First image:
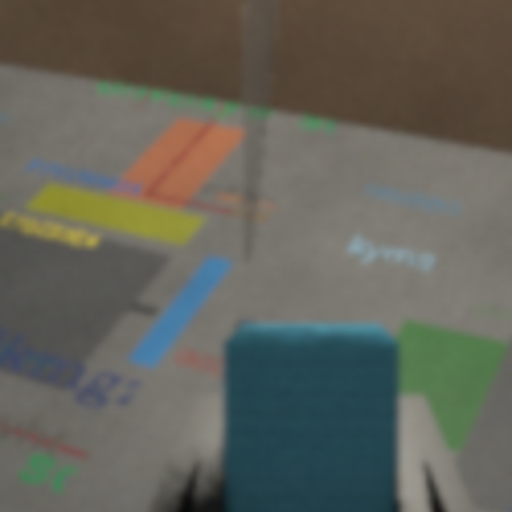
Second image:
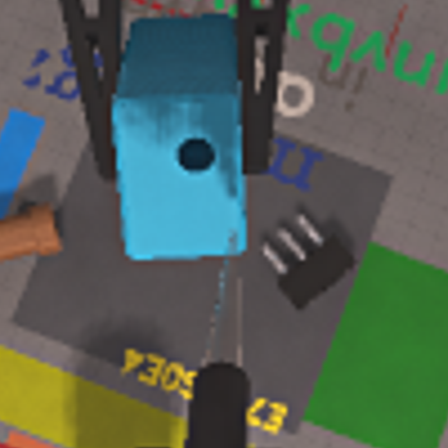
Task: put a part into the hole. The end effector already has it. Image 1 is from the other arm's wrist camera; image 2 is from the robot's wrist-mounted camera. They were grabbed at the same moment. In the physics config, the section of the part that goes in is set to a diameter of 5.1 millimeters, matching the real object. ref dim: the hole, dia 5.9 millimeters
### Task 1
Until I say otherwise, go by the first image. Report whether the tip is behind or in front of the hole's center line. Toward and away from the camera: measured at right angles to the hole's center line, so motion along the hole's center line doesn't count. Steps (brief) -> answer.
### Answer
The first image: tip at (248, 262), hole at (288, 330)
The second image: tip at (233, 233), hole at (195, 155)
Let g be the gap along the axis, d the offset away from the first image's camera, and s the offset to the right in the first image
s ≈ -4.9 mm
In the first image it looks 8.4 mm out along the axis: 1.0 g + 0.05 d = 8.4
In the second image it looks 11.4 mm out along the axis: 0.39 g + 0.91 d + 0.13 s = 11.4
Solving: g = 7.9 mm, d = 9.8 mm
So: behind
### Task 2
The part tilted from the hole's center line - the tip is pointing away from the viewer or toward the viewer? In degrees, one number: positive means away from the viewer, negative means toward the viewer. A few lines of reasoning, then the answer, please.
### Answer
If it were straight, the part would be seen about 90° from end-on
It's seen about 91° from end-on
Its rear end leans 91 - 90 = 1° away from the viewer, so its tip points toward the viewer
So: -1
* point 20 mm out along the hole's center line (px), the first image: (288, 159)
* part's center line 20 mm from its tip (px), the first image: (256, 103)
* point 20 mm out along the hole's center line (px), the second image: (193, 211)
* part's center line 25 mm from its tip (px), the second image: (226, 319)
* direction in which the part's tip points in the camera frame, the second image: [0.07, -0.49, 0.87]
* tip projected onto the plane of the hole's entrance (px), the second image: (233, 210)
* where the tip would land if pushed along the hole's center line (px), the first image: (248, 326)
